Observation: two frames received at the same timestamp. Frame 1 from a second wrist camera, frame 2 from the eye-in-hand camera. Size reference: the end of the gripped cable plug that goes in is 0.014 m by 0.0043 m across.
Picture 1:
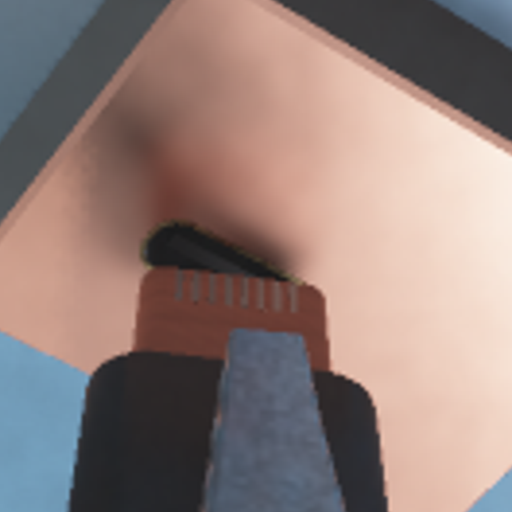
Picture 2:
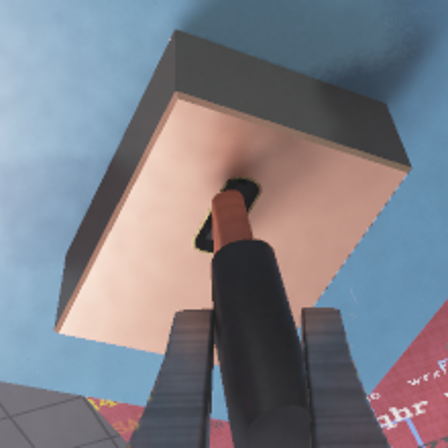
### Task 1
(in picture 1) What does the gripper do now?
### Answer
Tilt the gripped cable plug's rear end 6 degrees to the far side, pivoting on its leading end. Twist it 26 degrees clockwise, as seen from its rear end. Then guide it straight in.
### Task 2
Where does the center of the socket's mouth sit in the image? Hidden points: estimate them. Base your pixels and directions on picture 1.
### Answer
[232, 279]
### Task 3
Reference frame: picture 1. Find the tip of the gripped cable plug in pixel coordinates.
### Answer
[232, 297]
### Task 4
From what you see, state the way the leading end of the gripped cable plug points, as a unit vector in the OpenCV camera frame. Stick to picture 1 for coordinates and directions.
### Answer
[-0.04, -0.35, 0.94]
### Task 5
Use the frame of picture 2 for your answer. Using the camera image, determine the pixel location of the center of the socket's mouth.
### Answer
[226, 216]
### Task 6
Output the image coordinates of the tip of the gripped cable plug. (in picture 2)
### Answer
[228, 227]
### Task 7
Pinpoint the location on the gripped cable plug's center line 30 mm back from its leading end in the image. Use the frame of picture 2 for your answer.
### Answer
[272, 424]
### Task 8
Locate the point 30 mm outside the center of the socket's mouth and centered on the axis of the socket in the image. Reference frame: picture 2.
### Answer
[242, 412]
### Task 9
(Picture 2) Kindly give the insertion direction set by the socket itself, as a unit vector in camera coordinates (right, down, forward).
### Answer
[-0.13, -0.51, 0.85]
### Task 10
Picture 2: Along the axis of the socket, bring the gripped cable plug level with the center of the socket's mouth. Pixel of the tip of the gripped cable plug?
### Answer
[227, 216]
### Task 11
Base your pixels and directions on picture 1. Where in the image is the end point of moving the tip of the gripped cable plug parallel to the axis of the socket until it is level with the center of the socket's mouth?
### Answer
[232, 277]
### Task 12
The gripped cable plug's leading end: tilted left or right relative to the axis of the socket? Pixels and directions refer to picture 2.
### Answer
Left
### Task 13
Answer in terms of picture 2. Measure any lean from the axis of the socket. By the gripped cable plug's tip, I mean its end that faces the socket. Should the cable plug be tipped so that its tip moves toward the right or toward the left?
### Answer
Its tip should move toward the right.
